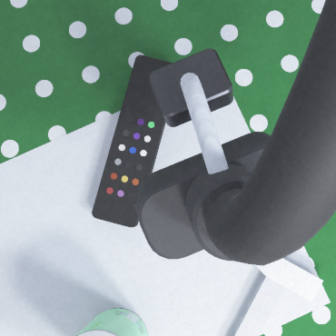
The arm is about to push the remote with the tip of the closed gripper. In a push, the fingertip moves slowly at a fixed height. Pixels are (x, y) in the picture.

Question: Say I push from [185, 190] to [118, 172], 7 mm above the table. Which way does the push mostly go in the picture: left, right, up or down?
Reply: left

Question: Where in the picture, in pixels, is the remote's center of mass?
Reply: [136, 141]

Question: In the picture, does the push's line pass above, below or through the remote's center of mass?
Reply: Below it

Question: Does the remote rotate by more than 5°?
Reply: Yes
